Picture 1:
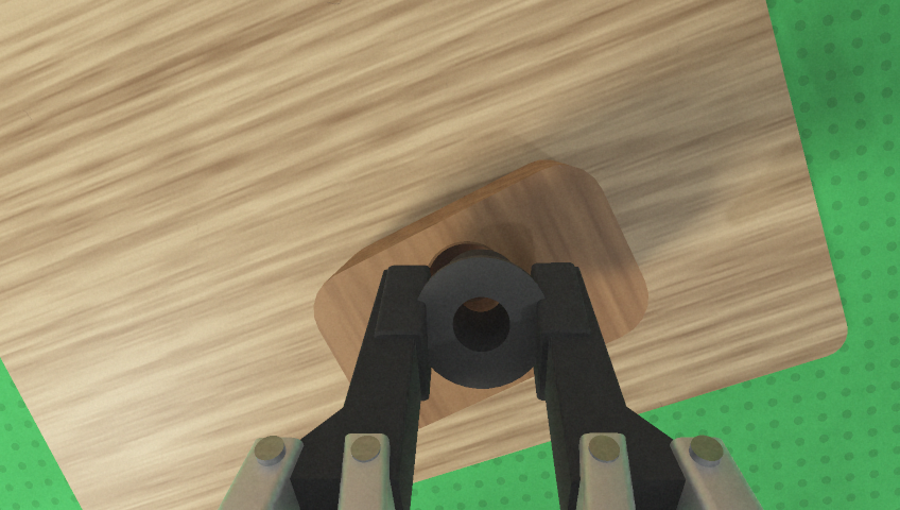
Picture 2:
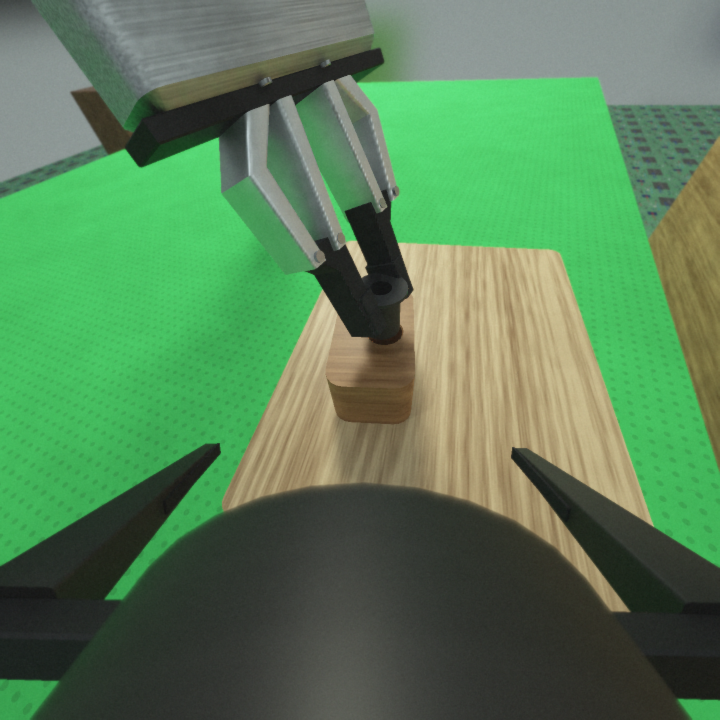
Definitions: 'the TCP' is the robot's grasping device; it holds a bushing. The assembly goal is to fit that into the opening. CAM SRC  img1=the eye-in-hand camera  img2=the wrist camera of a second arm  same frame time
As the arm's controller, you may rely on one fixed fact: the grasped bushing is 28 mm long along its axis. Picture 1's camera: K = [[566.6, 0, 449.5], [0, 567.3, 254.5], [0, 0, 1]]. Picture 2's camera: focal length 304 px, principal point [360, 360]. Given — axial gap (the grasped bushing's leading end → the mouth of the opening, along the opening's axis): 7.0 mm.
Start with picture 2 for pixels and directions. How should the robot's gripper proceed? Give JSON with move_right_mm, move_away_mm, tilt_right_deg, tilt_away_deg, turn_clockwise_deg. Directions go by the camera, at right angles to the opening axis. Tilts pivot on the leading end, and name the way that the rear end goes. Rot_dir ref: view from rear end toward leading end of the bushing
{"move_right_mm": 1.7, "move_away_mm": 3.2, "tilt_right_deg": 0, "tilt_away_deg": 0, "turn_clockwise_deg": 0}
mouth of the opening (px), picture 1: [466, 283]
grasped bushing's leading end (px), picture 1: [480, 289]
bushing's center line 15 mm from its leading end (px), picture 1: [480, 306]
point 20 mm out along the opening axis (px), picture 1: [465, 304]
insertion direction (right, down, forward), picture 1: [0.05, -0.20, 0.98]
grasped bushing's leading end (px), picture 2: [381, 326]
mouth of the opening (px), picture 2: [384, 331]
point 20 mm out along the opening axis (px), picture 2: [384, 306]
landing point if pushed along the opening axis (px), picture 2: [382, 335]
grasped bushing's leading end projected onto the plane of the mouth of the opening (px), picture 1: [480, 282]
